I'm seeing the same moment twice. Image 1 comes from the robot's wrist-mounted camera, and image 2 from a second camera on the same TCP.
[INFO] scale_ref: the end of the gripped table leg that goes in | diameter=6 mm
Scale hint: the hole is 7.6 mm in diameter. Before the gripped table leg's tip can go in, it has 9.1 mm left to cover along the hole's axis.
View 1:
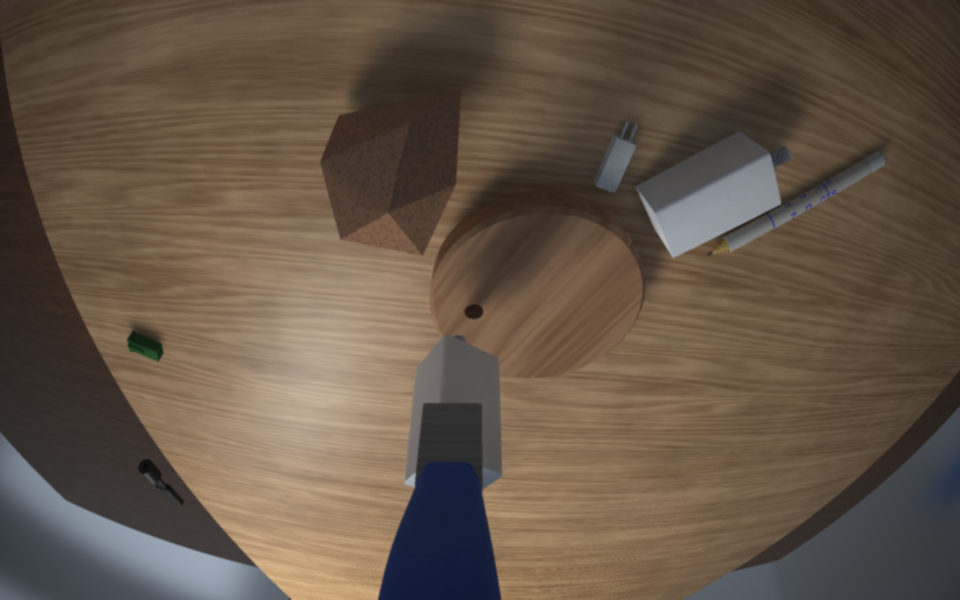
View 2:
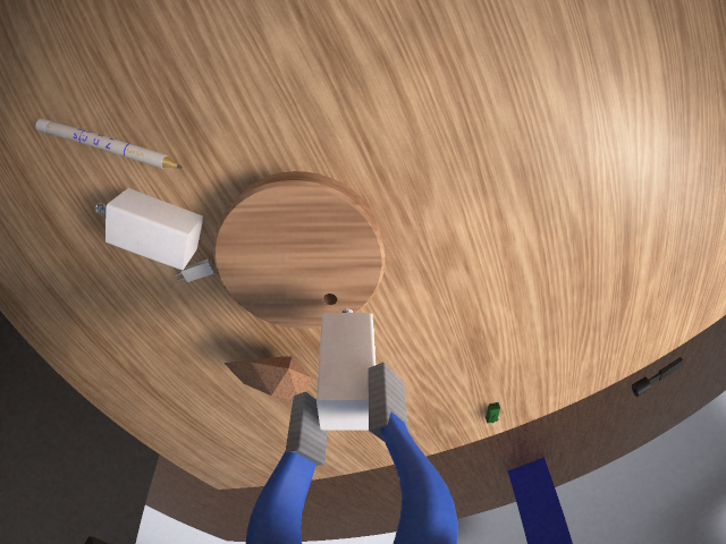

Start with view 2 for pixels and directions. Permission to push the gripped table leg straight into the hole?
No. Shift the gripped table leg 9.4 mm left and 1.2 mm toward the camera. Then slide it straight in.
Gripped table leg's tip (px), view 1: (457, 340)
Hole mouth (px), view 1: (474, 311)
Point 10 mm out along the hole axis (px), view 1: (474, 328)
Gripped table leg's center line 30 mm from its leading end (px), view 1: (455, 399)
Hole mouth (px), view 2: (329, 299)
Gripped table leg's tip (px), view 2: (347, 312)
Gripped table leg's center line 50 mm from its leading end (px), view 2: (347, 391)
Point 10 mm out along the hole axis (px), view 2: (329, 311)
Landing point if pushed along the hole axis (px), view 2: (347, 301)
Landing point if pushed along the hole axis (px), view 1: (458, 324)
